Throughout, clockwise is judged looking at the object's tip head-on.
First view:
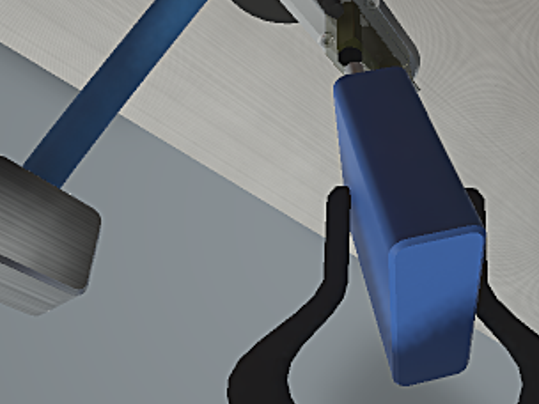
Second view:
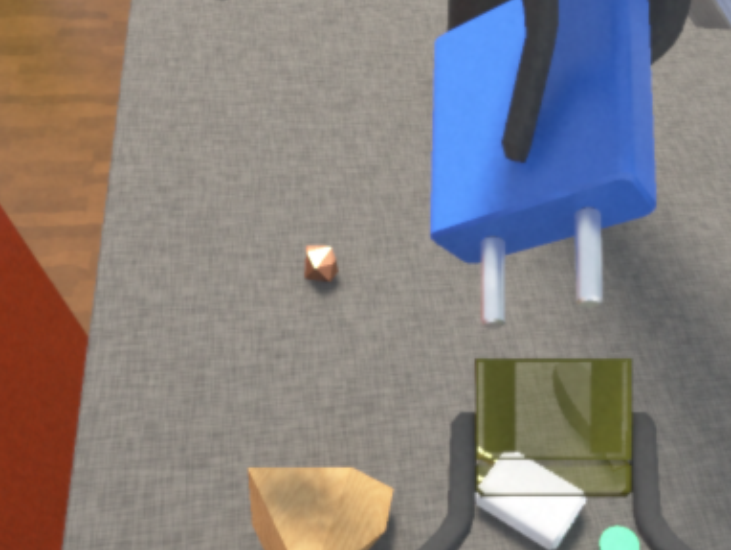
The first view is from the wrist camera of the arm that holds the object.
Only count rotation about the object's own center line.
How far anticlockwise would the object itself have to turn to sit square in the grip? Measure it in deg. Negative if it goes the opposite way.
+2.7
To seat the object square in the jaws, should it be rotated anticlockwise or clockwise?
anticlockwise
